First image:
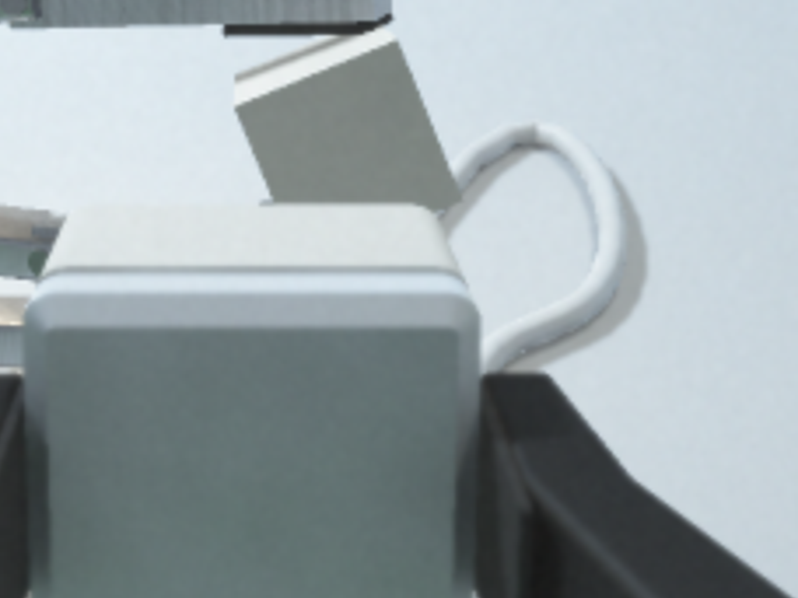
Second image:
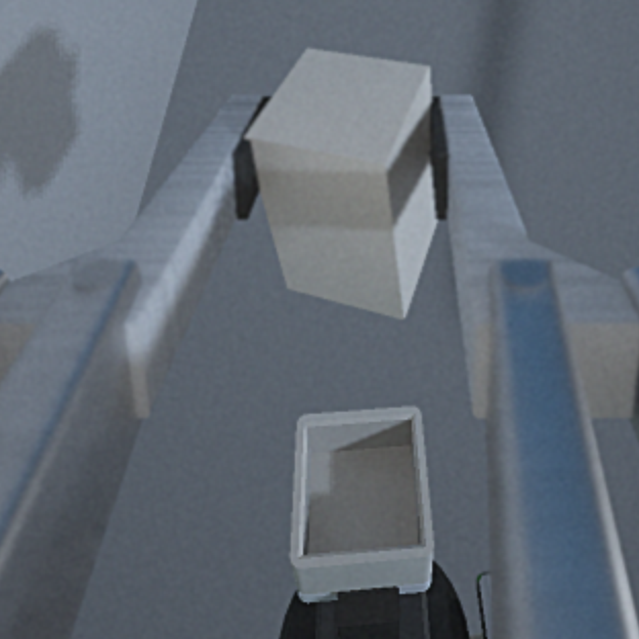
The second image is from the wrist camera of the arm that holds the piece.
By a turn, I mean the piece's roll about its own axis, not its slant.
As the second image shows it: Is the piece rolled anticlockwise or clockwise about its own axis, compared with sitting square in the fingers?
clockwise
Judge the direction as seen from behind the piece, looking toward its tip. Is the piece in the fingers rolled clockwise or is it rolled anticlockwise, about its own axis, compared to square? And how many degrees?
18° clockwise
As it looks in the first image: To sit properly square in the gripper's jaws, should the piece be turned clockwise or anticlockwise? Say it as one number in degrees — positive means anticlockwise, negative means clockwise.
-18
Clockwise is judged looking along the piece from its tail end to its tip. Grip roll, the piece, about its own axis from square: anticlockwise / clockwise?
clockwise
